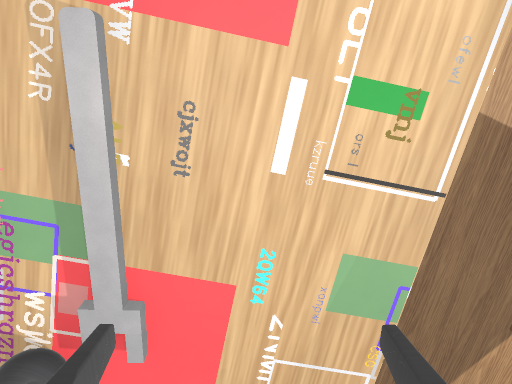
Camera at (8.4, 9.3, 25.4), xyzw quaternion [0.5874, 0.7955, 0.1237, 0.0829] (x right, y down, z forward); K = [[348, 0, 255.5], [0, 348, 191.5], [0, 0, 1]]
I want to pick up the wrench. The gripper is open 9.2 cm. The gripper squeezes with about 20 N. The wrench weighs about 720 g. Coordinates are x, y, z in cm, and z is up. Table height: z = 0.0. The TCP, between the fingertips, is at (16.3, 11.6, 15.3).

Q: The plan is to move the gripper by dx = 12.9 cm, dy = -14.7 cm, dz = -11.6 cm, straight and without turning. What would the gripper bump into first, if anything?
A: Nothing

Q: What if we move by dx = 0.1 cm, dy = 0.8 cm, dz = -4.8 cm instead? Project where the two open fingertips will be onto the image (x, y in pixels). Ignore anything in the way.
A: (168, 272) and (360, 273)

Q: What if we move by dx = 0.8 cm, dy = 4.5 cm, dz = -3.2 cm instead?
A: (237, 322) and (439, 323)

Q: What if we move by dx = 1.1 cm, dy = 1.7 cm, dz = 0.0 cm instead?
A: (157, 369) and (413, 370)

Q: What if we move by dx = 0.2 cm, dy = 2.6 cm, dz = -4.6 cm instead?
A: (203, 284) and (394, 285)
